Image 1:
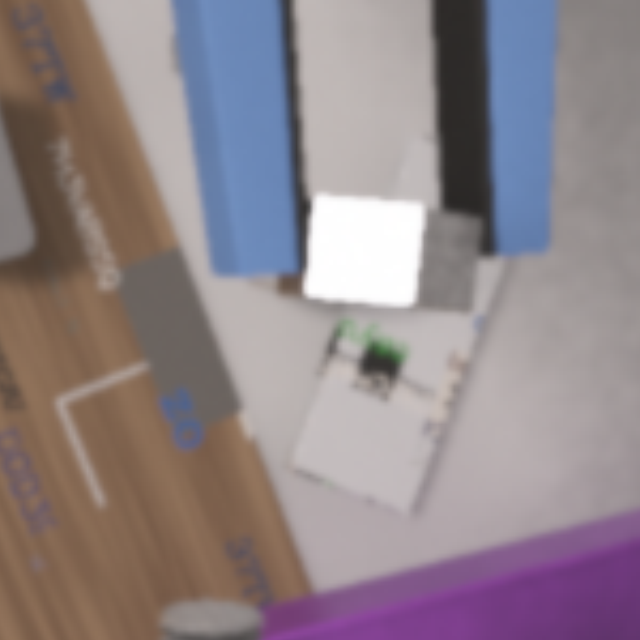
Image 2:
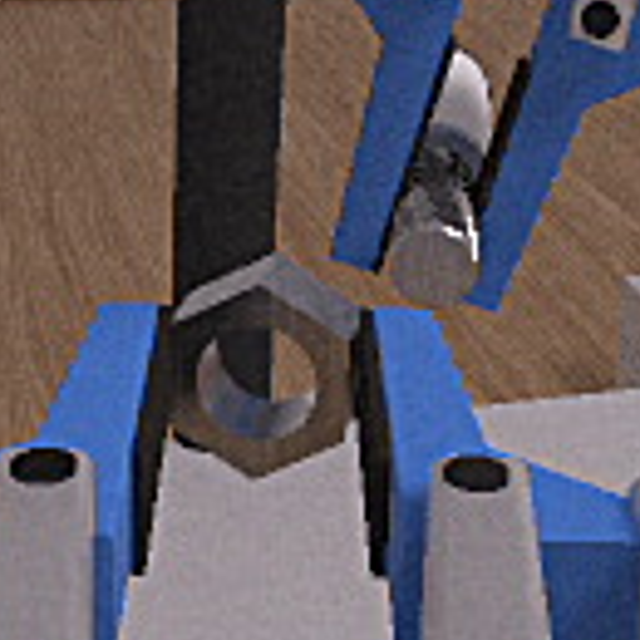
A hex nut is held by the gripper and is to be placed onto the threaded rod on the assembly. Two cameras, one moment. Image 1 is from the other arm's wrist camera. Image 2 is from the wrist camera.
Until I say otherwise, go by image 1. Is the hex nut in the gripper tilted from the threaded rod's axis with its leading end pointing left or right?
left
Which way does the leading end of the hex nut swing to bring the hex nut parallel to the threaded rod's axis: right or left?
right
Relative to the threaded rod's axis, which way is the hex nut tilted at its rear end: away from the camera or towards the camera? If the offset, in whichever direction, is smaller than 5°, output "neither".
neither
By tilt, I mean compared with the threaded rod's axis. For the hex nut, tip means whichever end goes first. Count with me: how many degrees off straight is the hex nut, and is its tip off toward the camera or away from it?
4 degrees, toward the camera.
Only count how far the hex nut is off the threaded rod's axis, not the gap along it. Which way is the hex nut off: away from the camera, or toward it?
away
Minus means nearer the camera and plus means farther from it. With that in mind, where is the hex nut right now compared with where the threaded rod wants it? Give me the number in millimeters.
+3.7 mm
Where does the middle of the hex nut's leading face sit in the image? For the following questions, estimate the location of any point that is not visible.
(372, 304)
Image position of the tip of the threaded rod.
(211, 612)
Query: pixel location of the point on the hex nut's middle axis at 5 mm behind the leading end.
(378, 249)
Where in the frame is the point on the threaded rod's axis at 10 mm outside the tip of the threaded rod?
(214, 509)
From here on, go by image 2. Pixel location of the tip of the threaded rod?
(433, 268)
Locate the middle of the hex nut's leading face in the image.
(273, 346)
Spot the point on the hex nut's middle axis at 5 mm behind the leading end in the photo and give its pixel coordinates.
(263, 368)
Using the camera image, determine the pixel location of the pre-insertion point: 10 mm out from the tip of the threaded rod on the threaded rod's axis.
(431, 297)
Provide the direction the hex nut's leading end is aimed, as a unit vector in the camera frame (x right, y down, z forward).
[0.14, -0.21, 0.97]
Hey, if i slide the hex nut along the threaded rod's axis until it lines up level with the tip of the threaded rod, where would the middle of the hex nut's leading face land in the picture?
(302, 253)
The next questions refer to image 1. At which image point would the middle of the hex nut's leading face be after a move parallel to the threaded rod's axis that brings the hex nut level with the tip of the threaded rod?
(356, 608)
